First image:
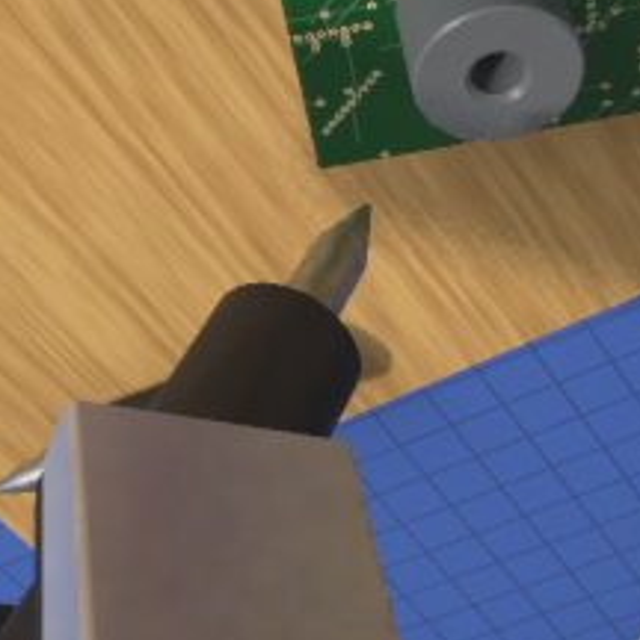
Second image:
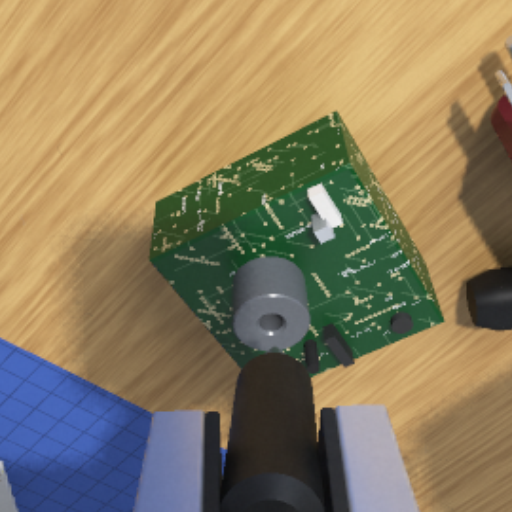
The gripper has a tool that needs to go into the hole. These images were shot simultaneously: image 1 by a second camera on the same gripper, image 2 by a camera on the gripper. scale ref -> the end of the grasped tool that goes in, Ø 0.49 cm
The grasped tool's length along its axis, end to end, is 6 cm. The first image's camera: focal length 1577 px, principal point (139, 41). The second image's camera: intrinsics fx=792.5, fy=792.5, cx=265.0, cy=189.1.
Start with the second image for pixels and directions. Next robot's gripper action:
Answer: Swing the tool's rear end 26° away from the camera, pivoting on its tip. Shift the tool 16.6 mm away from the camera. Then guide it straight in.
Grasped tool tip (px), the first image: (367, 206)
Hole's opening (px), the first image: (499, 77)
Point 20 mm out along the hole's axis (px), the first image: (541, 214)
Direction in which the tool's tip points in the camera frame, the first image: [0.44, -0.48, 0.76]
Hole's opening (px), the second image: (271, 324)
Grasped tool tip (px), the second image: (275, 348)
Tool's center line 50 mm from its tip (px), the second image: (272, 489)
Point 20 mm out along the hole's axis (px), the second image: (276, 395)
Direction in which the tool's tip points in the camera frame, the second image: [0.02, -0.14, 0.99]
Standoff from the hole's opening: 23.3 mm
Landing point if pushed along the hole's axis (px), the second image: (268, 266)
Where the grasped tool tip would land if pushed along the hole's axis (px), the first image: (339, 46)
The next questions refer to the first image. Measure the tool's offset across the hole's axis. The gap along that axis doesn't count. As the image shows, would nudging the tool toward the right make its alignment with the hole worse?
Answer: No
